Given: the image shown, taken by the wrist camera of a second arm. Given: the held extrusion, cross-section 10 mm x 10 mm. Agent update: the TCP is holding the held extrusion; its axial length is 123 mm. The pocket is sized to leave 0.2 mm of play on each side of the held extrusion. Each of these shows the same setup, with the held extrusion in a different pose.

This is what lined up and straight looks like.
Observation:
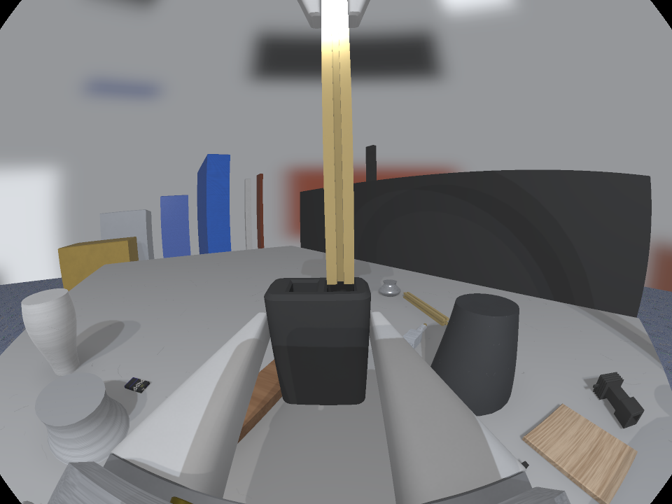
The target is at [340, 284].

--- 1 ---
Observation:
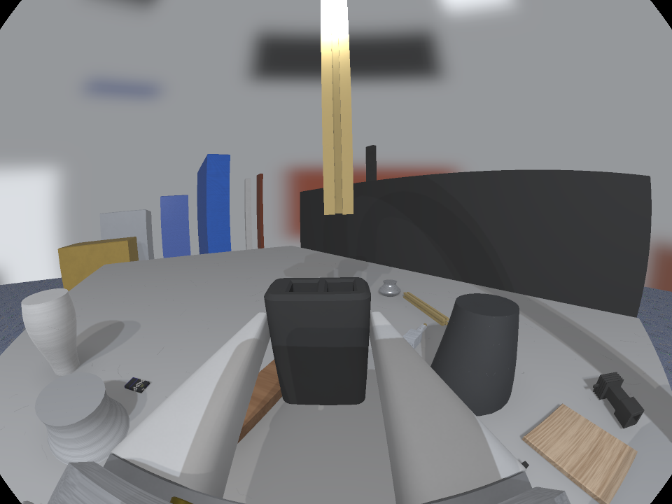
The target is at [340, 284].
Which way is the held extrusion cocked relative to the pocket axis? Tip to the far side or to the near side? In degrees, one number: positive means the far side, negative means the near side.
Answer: 0
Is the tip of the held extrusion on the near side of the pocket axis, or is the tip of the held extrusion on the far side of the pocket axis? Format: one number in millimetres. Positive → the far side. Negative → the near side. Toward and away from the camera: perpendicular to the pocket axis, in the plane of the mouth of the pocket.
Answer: -0.1
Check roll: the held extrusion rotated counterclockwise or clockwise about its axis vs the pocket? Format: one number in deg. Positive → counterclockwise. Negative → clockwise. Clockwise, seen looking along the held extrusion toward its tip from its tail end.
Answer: 0
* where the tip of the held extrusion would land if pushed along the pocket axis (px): [340, 285]
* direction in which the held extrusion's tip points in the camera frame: [0.02, 0.96, 0.27]

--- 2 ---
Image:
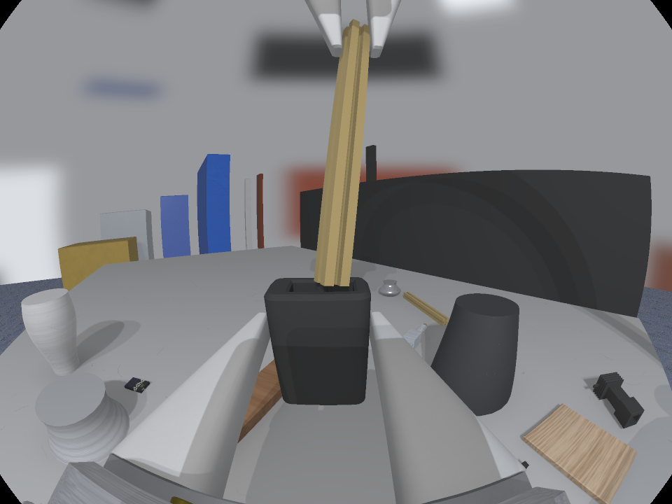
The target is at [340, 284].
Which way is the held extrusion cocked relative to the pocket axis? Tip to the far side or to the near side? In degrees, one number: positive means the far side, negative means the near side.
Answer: -13
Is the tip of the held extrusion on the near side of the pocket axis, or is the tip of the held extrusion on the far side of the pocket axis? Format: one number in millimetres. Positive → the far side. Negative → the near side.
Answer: -3.1
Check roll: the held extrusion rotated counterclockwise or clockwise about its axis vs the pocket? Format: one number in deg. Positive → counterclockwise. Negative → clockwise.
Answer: 26
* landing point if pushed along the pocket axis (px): [331, 288]
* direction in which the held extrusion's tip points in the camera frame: [-0.10, 0.99, 0.04]

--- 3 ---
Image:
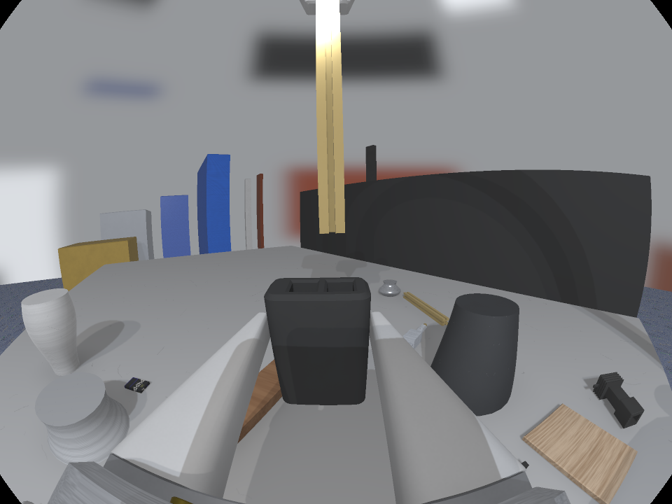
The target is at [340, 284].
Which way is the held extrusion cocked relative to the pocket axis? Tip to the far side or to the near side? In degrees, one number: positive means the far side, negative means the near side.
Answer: 0
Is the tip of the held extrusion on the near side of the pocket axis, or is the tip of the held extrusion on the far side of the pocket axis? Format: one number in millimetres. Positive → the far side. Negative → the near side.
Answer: 11.2
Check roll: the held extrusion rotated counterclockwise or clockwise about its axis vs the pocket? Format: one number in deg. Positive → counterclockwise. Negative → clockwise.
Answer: 3
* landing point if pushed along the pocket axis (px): [333, 274]
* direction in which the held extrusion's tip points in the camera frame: [0.02, 0.96, 0.27]

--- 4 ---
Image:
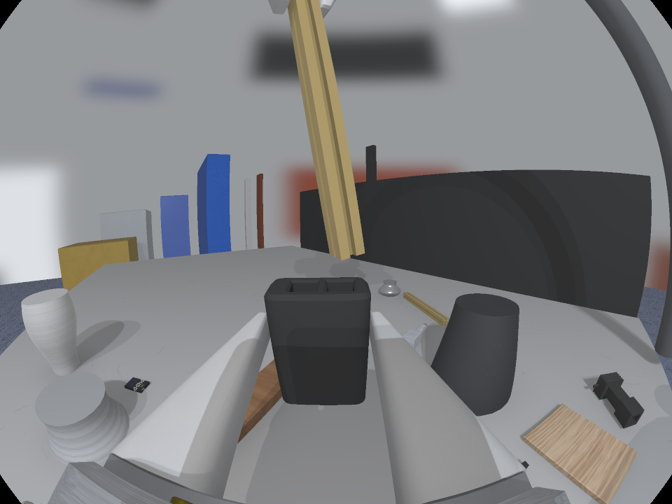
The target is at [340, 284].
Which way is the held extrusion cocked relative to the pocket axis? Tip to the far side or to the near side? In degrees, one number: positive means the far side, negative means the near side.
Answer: 0
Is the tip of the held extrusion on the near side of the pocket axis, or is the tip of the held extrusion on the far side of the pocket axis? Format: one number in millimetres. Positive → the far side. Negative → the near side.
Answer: 1.9
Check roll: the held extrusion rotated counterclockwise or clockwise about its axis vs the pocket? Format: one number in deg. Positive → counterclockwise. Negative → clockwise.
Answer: 26
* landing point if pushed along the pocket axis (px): [347, 283]
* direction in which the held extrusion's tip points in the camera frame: [0.16, 0.95, 0.27]
